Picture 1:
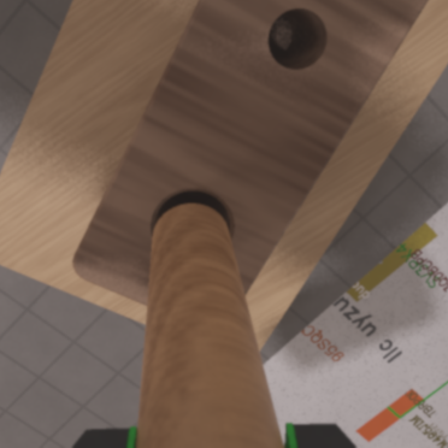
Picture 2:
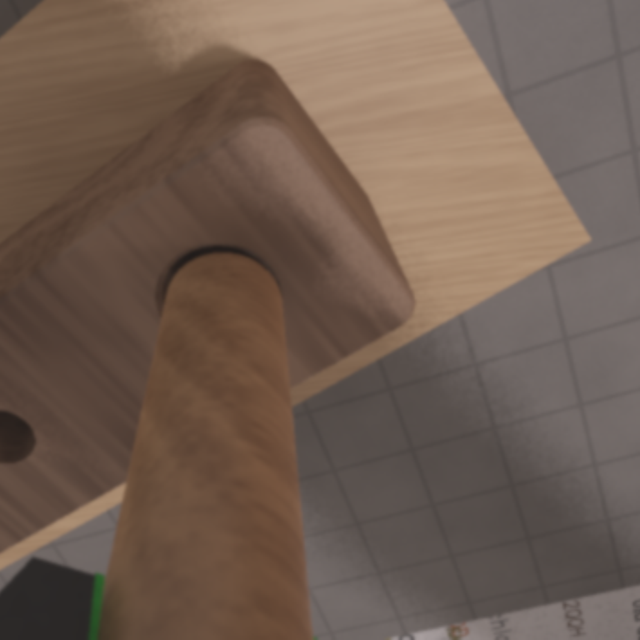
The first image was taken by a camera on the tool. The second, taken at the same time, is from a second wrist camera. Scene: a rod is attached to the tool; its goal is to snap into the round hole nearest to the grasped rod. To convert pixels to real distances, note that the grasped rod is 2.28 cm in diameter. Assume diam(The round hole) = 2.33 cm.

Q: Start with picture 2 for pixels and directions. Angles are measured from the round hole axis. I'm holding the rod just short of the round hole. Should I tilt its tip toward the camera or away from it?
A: Toward the camera.
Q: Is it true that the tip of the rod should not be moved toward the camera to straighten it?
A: No
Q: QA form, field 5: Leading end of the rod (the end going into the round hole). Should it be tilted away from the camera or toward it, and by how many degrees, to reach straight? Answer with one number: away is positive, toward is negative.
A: -2°
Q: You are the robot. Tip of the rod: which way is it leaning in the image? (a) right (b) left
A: a
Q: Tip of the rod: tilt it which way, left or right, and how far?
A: 2° to the left
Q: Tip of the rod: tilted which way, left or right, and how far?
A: 2° to the right
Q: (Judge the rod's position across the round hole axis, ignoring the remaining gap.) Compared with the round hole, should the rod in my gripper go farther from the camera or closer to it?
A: It should go farther from the camera.
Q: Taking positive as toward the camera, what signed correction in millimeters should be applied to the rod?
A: -1.3 mm
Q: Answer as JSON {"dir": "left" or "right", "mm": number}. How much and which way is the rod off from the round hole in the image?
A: {"dir": "right", "mm": 1.1}
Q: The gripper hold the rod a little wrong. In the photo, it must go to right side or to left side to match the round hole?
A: Left side
